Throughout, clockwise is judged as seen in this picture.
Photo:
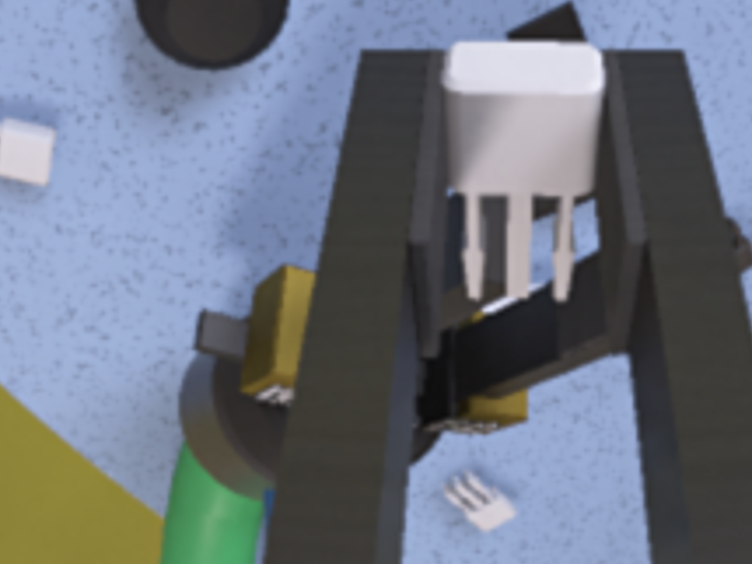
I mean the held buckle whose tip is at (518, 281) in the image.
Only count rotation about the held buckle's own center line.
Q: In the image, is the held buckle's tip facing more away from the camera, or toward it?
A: Away
